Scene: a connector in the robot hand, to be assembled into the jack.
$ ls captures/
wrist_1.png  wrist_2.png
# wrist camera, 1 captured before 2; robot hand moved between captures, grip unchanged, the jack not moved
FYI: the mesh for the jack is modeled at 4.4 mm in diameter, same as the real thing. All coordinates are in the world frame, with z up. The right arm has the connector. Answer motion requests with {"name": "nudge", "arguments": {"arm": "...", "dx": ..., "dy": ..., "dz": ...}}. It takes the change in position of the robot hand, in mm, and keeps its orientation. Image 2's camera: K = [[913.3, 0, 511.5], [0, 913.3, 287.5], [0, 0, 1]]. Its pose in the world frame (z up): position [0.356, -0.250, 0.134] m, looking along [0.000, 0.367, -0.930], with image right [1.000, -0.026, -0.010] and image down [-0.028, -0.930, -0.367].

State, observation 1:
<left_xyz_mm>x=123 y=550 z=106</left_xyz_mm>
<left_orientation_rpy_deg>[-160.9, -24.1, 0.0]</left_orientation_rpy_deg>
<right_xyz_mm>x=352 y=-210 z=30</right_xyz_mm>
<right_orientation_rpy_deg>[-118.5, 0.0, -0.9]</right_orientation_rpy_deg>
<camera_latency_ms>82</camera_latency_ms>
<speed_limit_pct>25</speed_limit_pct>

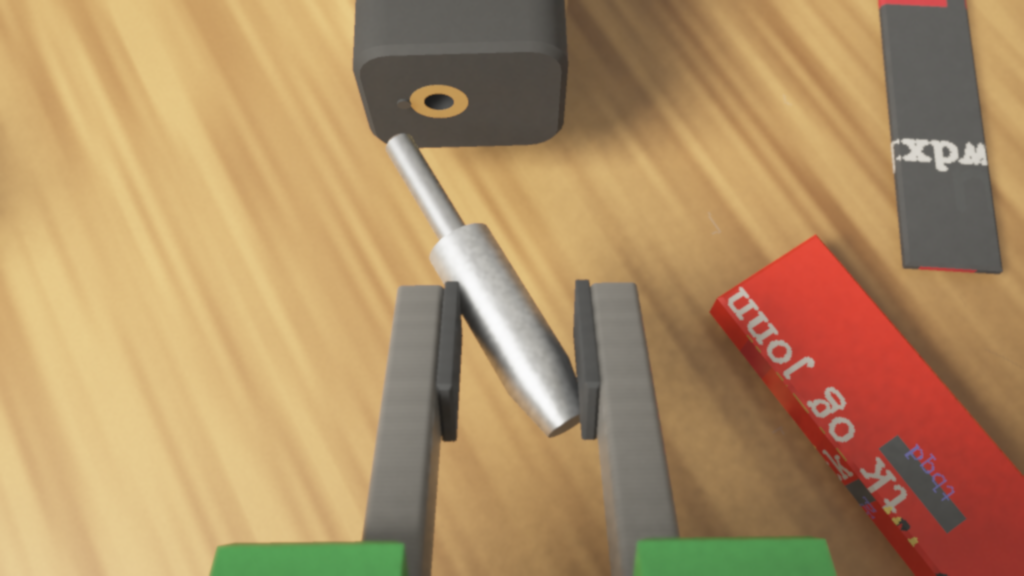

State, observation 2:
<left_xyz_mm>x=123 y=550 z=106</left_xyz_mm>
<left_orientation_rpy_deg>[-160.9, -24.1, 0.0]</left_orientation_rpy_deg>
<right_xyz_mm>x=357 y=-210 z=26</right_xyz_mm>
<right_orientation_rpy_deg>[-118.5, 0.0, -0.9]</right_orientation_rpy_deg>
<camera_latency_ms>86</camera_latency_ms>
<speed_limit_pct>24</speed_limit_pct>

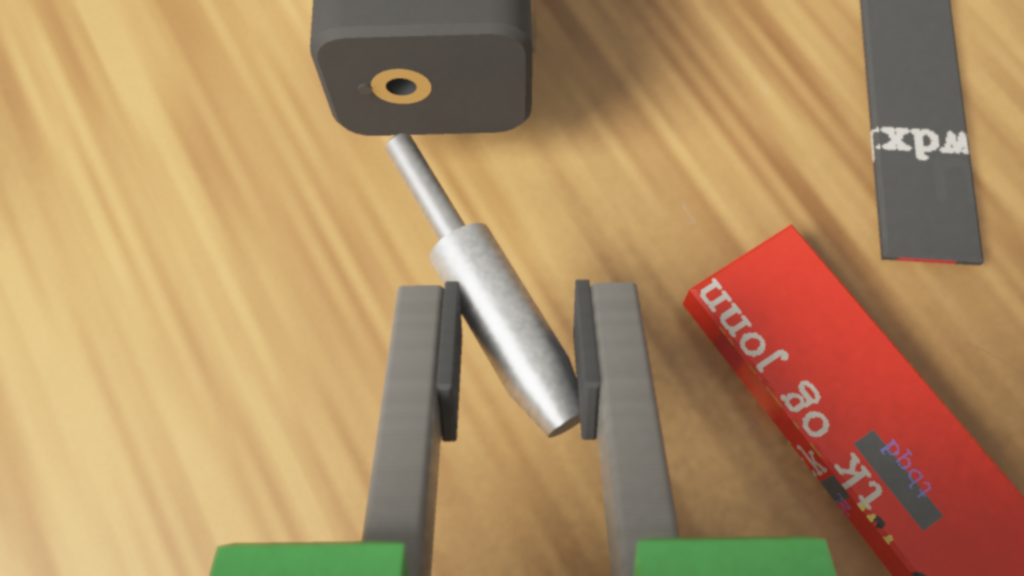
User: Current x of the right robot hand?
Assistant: 357
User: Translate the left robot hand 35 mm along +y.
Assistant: {"name": "nudge", "arguments": {"arm": "left", "dx": 0, "dy": 35, "dz": 0}}
